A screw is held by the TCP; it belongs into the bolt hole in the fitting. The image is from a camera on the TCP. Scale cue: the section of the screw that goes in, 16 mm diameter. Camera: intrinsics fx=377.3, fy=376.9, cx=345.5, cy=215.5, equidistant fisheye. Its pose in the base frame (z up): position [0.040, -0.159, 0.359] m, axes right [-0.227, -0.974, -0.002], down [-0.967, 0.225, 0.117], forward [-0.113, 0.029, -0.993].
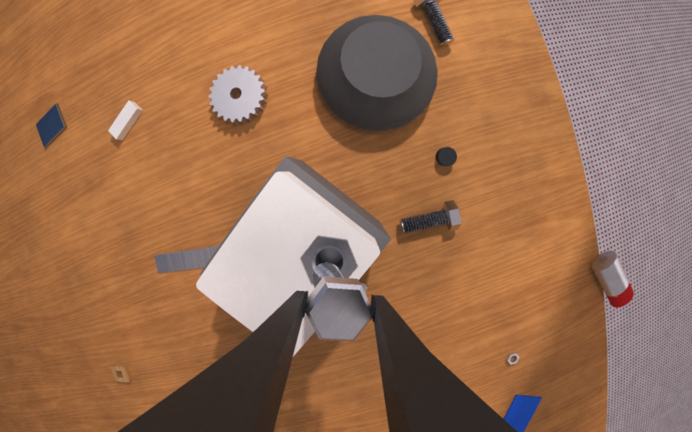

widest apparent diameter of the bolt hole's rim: 28 px
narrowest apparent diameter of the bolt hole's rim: 27 px
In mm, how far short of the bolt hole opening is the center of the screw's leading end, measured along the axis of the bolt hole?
Unclear from nearly end-on: roughly 12 to 36 mm. A look from the side would help.
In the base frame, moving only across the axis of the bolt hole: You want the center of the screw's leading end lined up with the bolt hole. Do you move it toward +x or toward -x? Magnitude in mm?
0 mm
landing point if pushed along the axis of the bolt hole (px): [328, 263]
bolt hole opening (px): [329, 262]
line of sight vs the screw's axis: 17°
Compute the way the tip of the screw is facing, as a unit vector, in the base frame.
[0.04, 0.15, -0.99]
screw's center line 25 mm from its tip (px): [331, 290]
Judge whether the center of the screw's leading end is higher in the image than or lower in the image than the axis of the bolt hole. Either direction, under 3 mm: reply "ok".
ok
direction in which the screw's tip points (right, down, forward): [-0.15, -0.12, 0.98]
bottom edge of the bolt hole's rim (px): [329, 275]
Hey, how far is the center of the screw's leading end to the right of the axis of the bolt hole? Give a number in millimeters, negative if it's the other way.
0
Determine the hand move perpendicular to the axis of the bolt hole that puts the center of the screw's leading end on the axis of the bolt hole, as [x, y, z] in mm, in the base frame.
[0.3, -0.1, 0.0]
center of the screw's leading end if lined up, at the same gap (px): [326, 275]
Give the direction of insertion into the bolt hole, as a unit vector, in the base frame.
[0.00, 0.00, -1.00]
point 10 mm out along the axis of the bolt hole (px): [328, 266]
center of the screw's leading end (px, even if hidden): [326, 276]
